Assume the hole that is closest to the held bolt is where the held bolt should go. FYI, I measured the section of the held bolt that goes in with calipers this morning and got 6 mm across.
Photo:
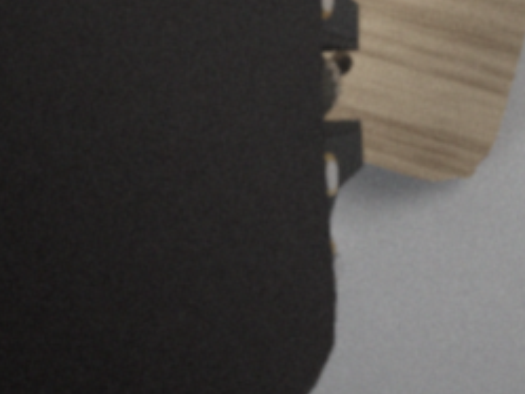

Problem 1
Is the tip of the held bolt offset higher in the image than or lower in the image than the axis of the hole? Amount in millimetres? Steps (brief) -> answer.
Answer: Tip at [329, 74], hole at [340, 63]
Gap along the axis ≈ 9.0 mm
Pushed straight in, it lands at [340, 81]
Its miss has a component of 17.4 px down in the image
Scale that way ≈ 3.8 px/mm
Offset = 17.4 / 3.8 = 4.6 mm
=> lower, 4.6 mm
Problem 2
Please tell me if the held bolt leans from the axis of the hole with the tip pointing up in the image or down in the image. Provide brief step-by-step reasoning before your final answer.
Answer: Tip at [329, 74]
10 mm back along its center line: [318, 79]
If it were straight, that would be at [314, 65]
The difference has a component of 13.8 px down in the image
At about 4.46 px/mm, that's 13.8 / 4.46 = 3.1 mm
Its rear end leans asin(3.1 / 10) = 18° that way, so its tip points up in the image
=> up
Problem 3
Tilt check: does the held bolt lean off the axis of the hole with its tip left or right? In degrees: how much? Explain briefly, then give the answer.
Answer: Tip at [329, 74]
10 mm back along its center line: [318, 79]
If it were straight, that would be at [314, 65]
The difference has a component of 3.6 px right
At about 4.2 px/mm, that's 3.6 / 4.2 = 0.9 mm
Its rear end leans asin(0.9 / 10) = 5° that way, so its tip points left
=> left, 5 deg
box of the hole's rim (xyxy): [327, 50, 352, 76]
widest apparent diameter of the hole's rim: 26 px
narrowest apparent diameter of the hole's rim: 24 px
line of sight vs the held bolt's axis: 15 deg
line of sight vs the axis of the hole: 21 deg
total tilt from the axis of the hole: 19 deg
